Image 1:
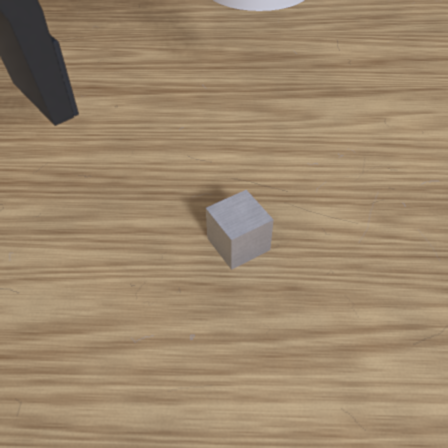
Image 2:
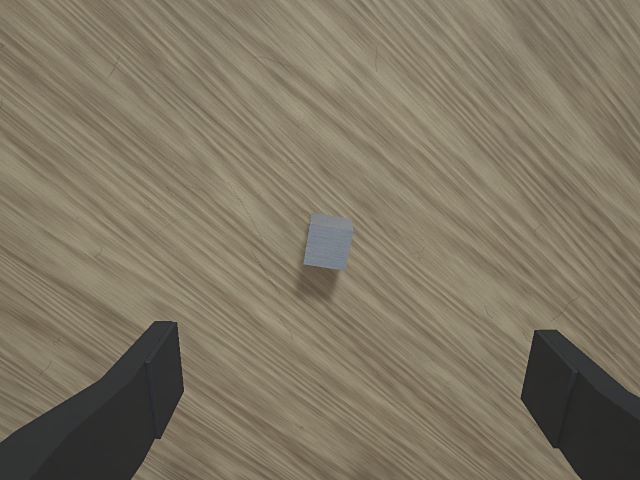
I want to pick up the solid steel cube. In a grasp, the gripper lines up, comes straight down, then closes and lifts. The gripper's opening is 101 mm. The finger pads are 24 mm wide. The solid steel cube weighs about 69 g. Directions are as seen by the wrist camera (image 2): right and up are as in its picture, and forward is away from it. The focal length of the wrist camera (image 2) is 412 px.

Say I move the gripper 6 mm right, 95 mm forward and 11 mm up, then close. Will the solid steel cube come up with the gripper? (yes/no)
no

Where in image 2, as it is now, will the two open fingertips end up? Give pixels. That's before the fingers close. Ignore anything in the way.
(253, 284) and (446, 288)

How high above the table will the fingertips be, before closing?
8 mm
